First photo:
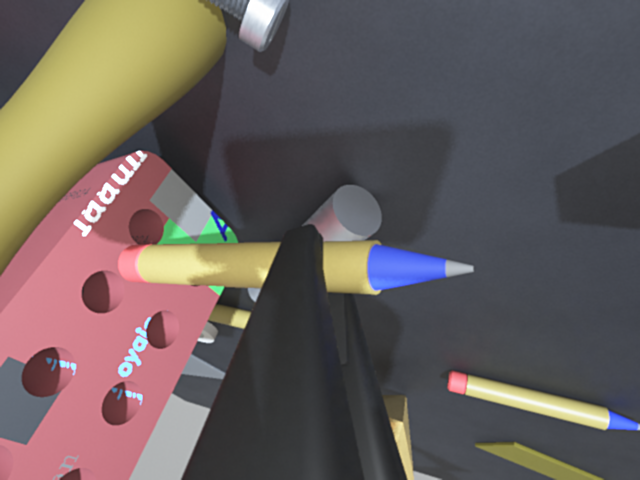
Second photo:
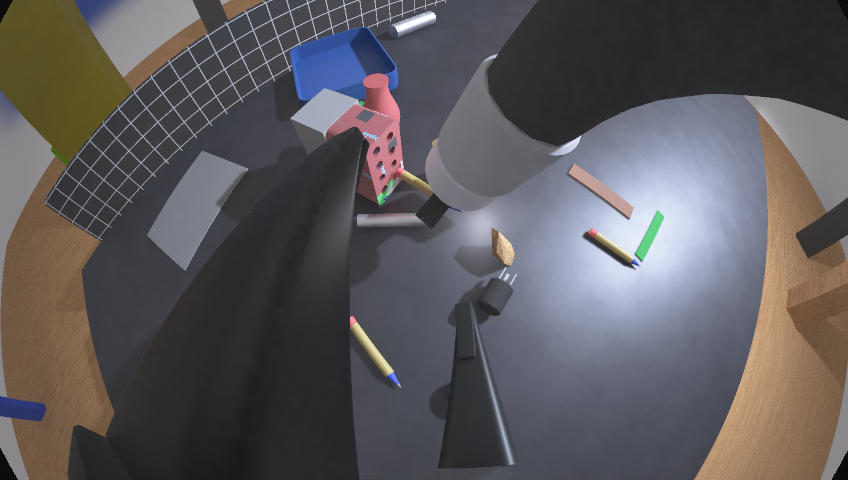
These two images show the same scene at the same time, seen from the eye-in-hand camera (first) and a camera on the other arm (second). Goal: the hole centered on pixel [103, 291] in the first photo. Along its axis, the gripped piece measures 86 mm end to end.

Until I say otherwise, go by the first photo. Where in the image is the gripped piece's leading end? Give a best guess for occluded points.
[133, 263]

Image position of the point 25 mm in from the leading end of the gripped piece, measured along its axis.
[200, 264]

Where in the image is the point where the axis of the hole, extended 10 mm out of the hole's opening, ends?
[125, 292]

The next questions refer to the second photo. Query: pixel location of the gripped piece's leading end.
[397, 171]

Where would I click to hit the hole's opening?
[393, 164]

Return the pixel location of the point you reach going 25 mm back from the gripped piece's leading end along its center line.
[415, 182]

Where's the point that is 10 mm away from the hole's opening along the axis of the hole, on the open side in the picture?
[401, 168]

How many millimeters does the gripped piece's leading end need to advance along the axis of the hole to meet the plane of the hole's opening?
4.3 mm

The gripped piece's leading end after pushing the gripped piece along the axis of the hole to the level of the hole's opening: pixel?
[394, 169]

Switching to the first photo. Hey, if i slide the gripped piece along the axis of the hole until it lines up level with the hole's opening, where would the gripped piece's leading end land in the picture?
[124, 263]

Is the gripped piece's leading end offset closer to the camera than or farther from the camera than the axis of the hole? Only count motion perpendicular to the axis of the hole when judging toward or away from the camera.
Farther

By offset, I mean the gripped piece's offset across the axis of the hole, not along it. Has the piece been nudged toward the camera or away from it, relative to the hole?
Away from it

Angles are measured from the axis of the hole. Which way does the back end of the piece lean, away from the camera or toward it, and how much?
Away from the camera, 4 degrees.

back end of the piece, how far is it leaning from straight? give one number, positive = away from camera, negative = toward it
+4°

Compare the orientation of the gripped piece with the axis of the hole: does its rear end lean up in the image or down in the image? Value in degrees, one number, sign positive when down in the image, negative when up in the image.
2

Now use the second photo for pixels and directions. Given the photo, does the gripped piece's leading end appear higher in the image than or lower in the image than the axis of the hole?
Lower

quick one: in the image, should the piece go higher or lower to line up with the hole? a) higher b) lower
a
